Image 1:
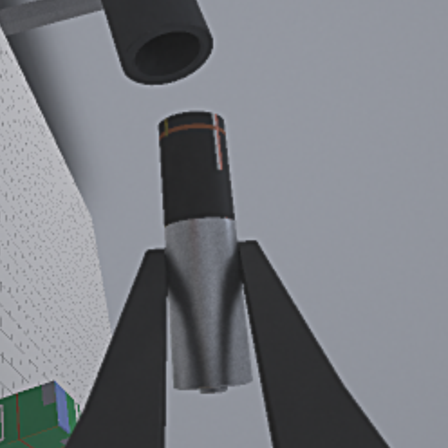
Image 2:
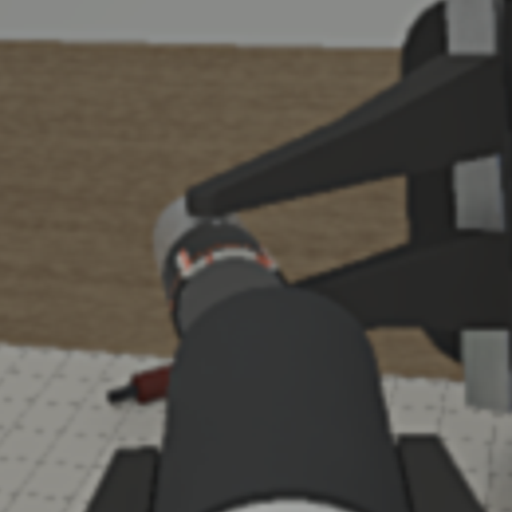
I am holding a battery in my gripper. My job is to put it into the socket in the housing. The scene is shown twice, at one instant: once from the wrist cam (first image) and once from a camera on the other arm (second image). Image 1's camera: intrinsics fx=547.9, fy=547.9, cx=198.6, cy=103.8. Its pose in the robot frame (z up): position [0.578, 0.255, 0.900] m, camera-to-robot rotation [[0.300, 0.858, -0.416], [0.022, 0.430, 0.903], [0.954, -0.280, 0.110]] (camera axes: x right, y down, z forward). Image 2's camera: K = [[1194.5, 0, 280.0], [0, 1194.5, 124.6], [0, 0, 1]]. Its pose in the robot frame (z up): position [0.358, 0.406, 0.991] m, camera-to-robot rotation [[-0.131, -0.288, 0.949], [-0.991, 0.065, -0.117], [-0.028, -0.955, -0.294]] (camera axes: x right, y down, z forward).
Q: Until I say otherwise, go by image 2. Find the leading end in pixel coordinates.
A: [234, 311]

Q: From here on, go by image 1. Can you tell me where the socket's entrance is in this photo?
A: [168, 56]

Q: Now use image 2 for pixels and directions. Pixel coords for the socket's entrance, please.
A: [274, 379]

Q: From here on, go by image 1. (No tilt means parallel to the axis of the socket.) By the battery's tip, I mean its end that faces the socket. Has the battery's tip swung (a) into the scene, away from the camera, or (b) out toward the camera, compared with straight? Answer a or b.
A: b

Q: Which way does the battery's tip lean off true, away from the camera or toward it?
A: Toward

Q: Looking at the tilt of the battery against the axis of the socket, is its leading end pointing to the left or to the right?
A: right

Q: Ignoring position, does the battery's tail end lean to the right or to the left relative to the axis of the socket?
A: left

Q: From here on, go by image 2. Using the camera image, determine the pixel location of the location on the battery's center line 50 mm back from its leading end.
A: [204, 252]

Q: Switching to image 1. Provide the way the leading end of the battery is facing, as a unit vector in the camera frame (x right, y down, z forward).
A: [-0.08, -0.91, 0.41]

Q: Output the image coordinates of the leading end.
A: [191, 123]

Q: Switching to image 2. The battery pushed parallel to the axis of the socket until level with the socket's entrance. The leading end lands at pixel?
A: [232, 381]

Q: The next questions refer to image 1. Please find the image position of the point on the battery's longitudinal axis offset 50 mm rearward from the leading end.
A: [207, 316]

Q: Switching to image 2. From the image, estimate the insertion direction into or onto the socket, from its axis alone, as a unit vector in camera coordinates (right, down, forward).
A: [0.03, 0.31, -0.95]

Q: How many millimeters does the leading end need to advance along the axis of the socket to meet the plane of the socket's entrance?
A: 20 mm

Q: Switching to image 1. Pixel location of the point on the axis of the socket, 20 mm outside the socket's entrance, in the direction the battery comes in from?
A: [189, 113]

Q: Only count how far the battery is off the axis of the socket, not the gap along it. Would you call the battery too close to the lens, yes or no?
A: No

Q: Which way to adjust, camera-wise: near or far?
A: Near.

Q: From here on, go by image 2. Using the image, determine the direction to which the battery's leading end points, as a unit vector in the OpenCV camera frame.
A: [0.15, 0.07, -0.99]

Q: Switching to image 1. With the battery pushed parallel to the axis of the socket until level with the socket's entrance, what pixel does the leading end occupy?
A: [170, 67]

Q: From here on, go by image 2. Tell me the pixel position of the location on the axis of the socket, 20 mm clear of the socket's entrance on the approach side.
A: [271, 310]
